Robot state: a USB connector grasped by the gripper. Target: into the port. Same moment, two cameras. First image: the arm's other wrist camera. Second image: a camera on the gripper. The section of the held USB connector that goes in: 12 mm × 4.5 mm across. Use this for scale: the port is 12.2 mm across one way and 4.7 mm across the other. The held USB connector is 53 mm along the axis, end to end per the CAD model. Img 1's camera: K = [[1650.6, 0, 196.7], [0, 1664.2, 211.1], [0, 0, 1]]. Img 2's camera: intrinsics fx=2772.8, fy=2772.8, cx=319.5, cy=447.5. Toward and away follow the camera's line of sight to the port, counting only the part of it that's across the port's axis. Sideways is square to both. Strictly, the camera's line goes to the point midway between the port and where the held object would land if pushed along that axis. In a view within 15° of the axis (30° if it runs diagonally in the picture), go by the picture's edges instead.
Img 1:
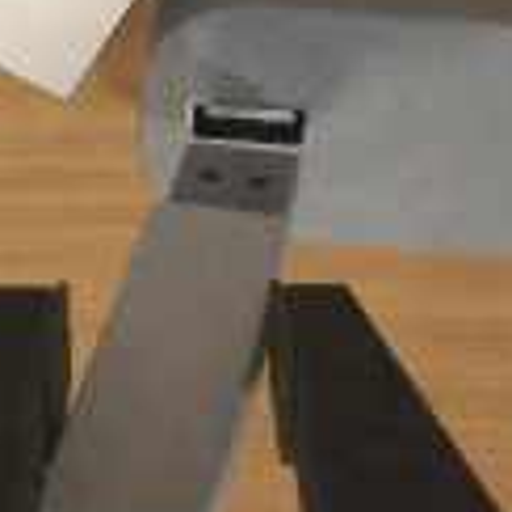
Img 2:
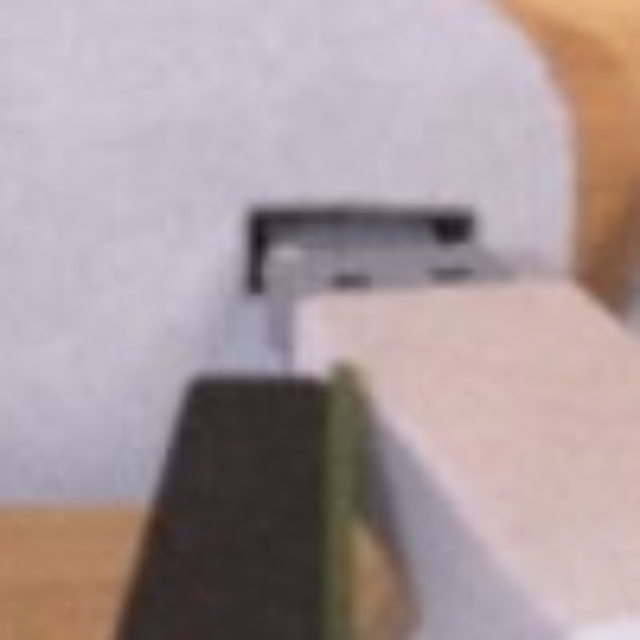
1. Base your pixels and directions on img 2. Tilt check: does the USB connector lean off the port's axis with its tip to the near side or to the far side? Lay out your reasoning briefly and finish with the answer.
Tip at [374, 289]
30 mm back along its center line: [547, 480]
If it were straight, that would be at [454, 481]
The difference has a component of 36.9 px to the far side
At about 21.8 px/mm, that's 36.9 / 21.8 = 1.7 mm
Its back end leans asin(1.7 / 30) = 3° that way, so its tip points to the near side
Answer: near side
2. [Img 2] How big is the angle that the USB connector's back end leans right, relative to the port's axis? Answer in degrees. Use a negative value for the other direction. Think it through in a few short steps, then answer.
Tip at [374, 289]
30 mm back along its center line: [547, 480]
If it were straight, that would be at [454, 481]
The difference has a component of 86.0 px right
At about 23.49 px/mm, that's 86.0 / 23.49 = 3.7 mm
Its back end leans asin(3.7 / 30) = 7° that way, so its tip points left
Answer: 7
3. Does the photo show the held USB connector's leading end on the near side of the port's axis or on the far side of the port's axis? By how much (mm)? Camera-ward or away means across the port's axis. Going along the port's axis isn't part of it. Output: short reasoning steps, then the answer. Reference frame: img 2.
Img 2: tip at [374, 289], port at [360, 254]
Img 1: tip at [244, 163], port at [248, 124]
Let g be the gap along the axis, d the offset away from img 2's camera, and s the offset to the right in img 2
s ≈ 0.0 mm
In img 2 it looks 2.0 mm out along the axis: 0.28 g + 0.96 d = 2.0
In img 1 it looks 4.1 mm out along the axis: 0.59 g - 0.73 d + 0.35 s = 4.1
Solving: g = 7.0 mm, d = 0.0 mm
Answer: 0.0 mm
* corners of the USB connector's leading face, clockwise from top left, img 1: [188, 138], [302, 153], [300, 188], [189, 173]
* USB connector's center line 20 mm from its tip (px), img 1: [203, 287]
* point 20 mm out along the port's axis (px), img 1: [236, 244]
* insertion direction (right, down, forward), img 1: [0.08, -0.63, 0.77]
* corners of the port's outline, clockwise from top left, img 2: [250, 211], [472, 213], [468, 296], [248, 295]
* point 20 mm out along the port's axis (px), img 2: [405, 362]
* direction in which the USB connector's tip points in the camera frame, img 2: [-0.23, -0.32, 0.92]
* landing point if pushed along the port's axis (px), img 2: [360, 255]
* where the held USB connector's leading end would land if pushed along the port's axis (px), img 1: [248, 124]
